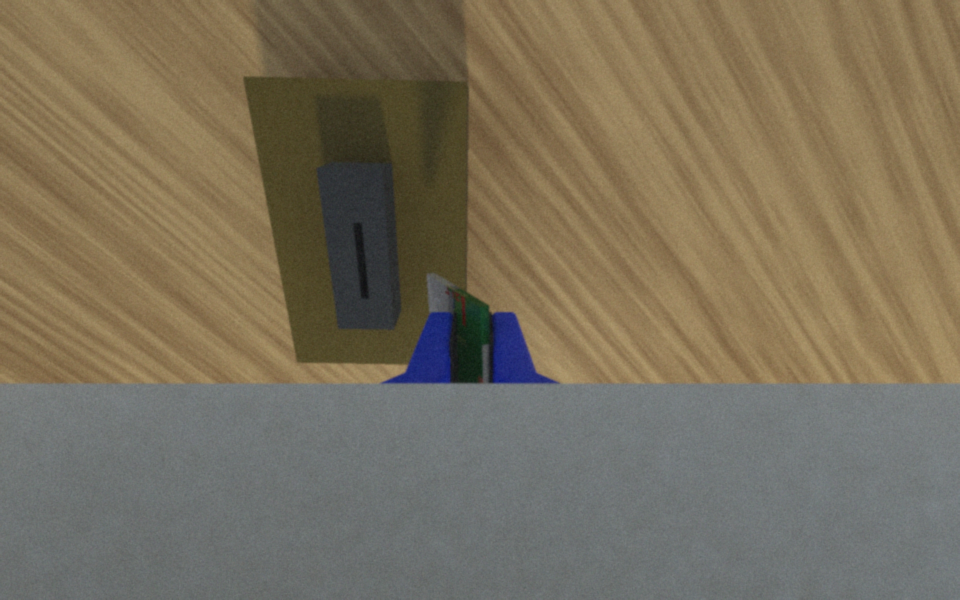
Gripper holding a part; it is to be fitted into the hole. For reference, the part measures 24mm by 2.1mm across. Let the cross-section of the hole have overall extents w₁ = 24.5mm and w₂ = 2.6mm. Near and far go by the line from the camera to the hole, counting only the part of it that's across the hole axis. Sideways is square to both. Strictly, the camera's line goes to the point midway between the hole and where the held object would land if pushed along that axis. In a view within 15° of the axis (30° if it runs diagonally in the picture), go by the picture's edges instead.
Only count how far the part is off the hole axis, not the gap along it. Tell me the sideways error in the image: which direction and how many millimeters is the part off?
Right, 25 mm
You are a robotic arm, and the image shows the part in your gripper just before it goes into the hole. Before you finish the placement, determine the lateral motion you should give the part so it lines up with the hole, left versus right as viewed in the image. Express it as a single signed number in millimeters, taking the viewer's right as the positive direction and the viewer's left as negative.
-25 mm
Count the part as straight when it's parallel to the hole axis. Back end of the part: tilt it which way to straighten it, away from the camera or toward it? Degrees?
Away from the camera, 19°
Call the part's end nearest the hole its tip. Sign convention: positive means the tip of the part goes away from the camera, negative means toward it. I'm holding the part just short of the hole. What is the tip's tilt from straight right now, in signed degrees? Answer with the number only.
19
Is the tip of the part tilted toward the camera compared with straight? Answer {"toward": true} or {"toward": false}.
{"toward": false}
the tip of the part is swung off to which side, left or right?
left
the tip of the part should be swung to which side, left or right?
right
